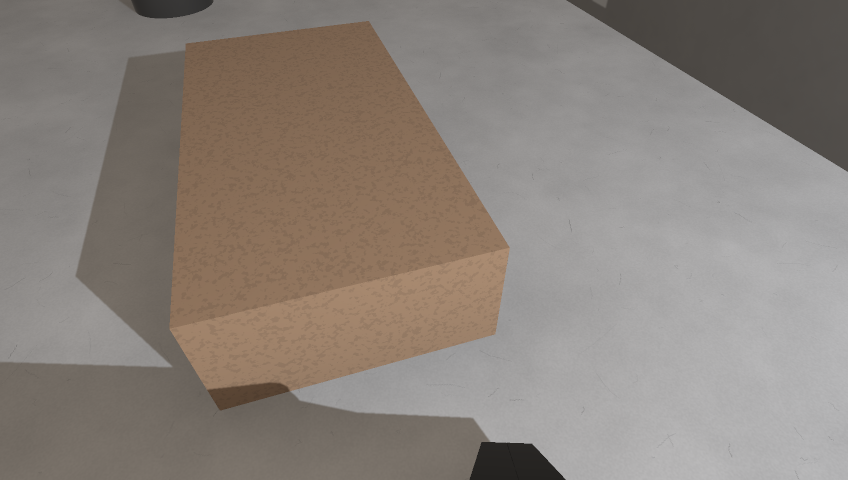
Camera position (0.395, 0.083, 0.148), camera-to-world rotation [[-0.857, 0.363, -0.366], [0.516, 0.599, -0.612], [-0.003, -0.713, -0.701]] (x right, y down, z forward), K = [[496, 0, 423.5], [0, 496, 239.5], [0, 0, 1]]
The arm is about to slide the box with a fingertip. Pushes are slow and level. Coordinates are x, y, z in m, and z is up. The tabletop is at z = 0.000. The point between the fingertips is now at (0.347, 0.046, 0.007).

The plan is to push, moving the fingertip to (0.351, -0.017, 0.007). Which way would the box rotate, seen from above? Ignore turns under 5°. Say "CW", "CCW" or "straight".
straight
